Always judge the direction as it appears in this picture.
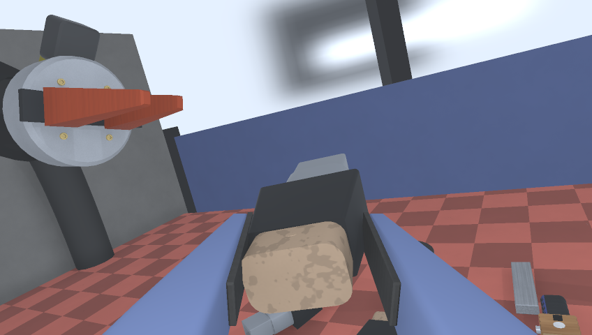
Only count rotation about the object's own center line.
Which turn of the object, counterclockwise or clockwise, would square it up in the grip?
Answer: Clockwise
